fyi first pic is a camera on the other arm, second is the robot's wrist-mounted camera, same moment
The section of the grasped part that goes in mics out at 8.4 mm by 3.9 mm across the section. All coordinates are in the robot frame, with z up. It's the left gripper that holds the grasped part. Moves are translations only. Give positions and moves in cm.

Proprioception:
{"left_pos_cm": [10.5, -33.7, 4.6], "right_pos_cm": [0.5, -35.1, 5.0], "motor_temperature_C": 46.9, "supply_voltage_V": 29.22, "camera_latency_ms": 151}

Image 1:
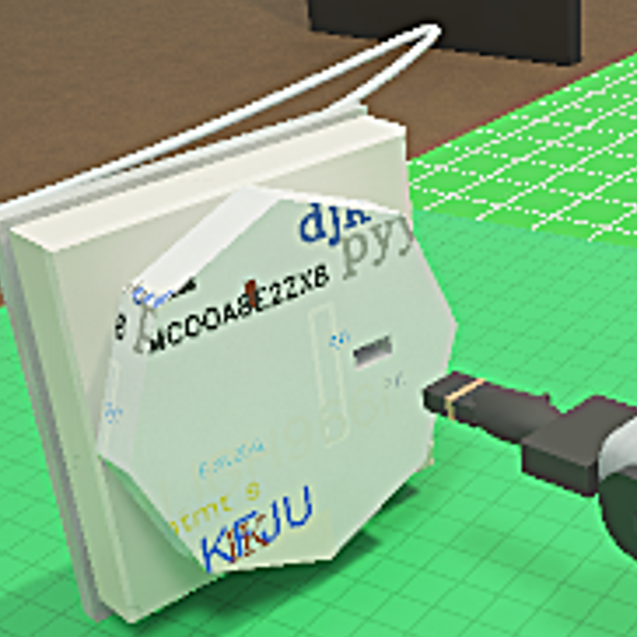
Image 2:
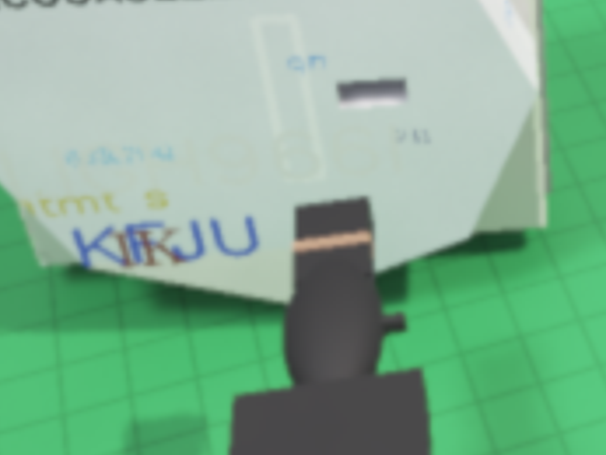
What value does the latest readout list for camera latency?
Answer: 151 ms

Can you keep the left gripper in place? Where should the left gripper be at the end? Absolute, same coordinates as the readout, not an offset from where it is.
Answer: [10.5, -33.7, 4.6]
